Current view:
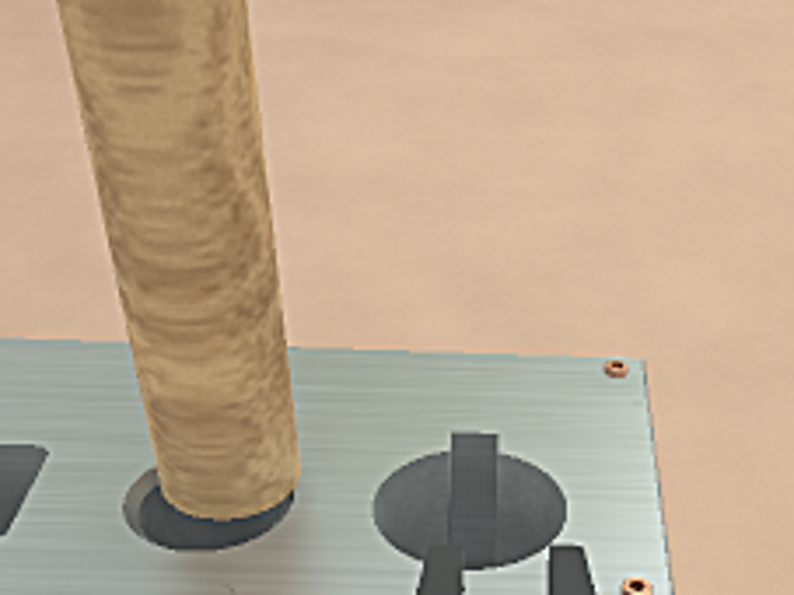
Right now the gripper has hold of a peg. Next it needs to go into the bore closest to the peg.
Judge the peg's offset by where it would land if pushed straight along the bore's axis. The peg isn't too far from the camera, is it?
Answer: Yes, it is.
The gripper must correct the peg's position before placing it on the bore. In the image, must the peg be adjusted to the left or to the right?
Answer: To the left
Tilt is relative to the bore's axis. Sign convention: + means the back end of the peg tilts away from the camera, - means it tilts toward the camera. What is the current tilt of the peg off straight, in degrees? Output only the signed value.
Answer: -2
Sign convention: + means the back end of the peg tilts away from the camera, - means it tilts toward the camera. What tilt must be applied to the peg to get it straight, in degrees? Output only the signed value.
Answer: +2
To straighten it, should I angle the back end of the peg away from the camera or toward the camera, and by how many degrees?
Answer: Away from the camera, 2 degrees
